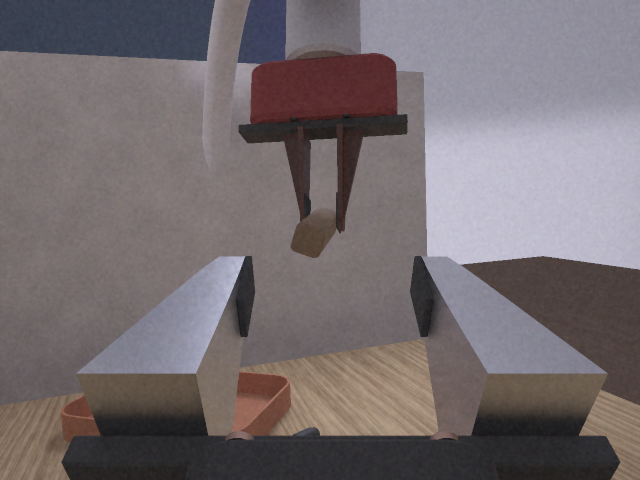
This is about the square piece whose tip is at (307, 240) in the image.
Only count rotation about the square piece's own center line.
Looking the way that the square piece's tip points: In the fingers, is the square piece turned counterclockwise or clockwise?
Counterclockwise

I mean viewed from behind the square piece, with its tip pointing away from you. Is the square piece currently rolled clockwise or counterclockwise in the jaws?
Counterclockwise

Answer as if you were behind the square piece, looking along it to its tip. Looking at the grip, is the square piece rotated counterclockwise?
Yes
